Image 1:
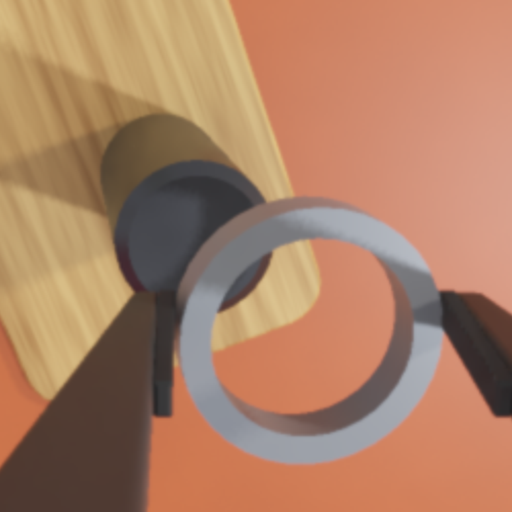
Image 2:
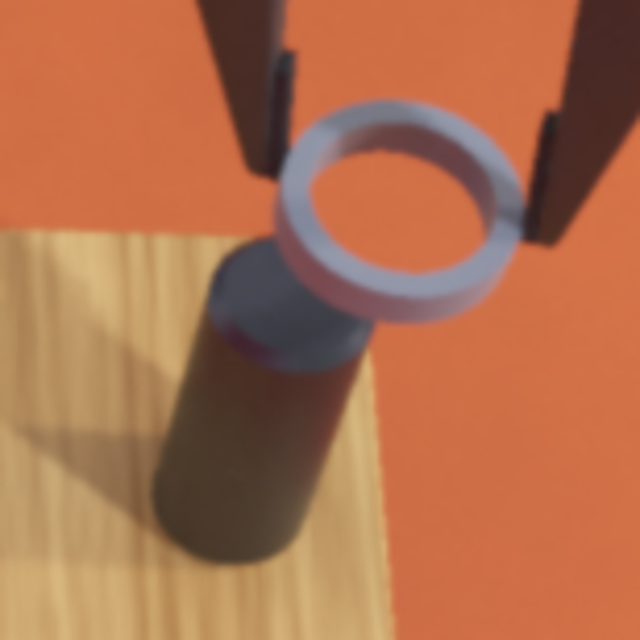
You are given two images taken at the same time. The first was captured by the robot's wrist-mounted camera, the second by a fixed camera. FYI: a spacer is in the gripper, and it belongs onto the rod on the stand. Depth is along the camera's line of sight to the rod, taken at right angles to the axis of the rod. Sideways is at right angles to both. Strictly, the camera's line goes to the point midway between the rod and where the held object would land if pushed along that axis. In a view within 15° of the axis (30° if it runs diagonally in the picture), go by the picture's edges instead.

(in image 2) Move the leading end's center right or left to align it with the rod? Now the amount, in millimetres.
left, 9.5 mm

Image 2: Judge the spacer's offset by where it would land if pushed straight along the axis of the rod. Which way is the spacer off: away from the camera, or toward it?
toward

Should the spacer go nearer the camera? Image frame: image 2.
No

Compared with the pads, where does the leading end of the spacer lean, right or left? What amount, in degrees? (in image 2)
left, 8°
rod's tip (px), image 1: (196, 243)
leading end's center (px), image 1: (299, 321)
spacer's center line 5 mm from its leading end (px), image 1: (308, 334)
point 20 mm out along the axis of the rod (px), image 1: (215, 279)
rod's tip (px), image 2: (294, 294)
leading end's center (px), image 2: (390, 226)
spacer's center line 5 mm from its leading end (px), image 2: (399, 206)
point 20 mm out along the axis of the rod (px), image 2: (320, 215)
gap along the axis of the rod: 27.4 mm
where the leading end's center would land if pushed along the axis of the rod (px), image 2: (352, 335)
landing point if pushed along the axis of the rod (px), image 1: (260, 265)
